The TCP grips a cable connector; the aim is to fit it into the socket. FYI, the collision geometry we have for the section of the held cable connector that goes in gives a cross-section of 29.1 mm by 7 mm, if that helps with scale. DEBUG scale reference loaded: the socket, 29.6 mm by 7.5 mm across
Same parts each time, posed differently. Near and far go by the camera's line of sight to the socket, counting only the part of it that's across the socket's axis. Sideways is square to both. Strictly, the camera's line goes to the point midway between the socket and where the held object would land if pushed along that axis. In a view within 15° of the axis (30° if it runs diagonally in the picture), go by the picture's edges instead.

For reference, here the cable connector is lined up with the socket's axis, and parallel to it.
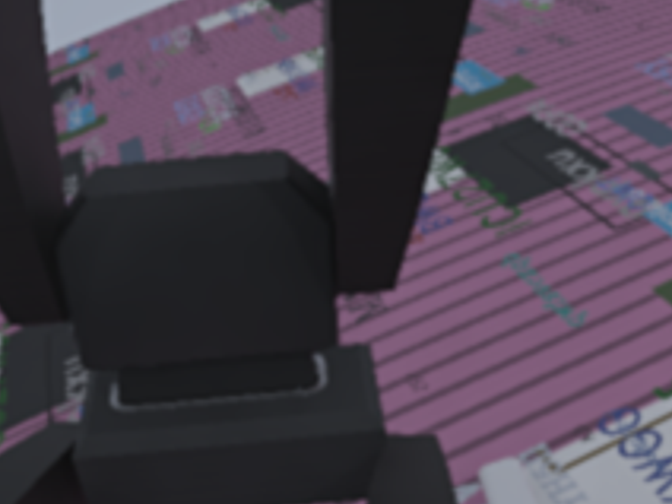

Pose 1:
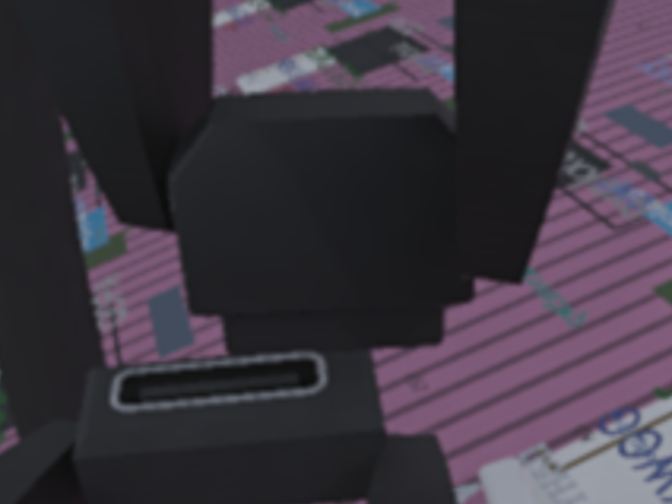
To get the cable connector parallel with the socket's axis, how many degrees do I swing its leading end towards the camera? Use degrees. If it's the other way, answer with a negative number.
0
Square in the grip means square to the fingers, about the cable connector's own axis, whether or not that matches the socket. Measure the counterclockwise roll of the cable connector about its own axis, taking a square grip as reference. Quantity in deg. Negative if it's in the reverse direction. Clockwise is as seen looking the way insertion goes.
20
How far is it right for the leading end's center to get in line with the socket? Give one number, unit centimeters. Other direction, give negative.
-1.7
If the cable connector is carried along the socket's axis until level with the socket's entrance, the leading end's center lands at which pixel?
(338, 396)
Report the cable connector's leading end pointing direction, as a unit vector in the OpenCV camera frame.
[-0.07, 0.79, 0.61]
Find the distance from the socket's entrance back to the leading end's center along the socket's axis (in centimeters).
1.0 cm

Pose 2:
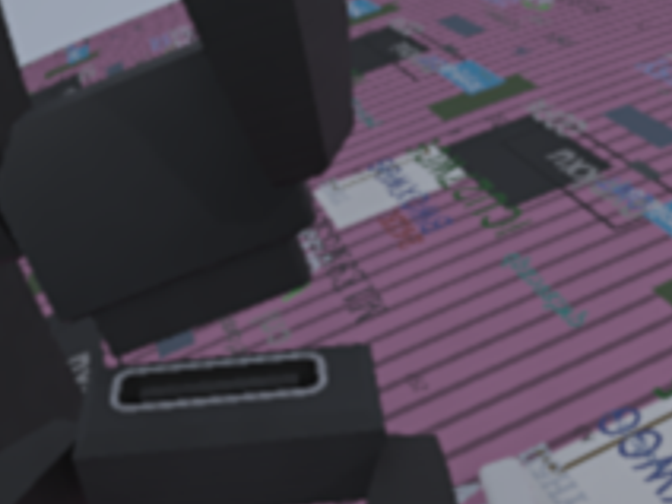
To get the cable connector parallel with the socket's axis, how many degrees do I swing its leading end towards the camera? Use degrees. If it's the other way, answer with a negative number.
-11
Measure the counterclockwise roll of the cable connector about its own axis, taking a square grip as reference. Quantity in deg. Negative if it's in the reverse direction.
19
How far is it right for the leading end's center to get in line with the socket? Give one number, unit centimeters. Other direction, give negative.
-0.1
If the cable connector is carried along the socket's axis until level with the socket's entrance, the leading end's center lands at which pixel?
(224, 395)
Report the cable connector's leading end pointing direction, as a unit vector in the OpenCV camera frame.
[0.24, 0.81, 0.53]
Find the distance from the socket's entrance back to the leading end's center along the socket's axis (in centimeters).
1.4 cm
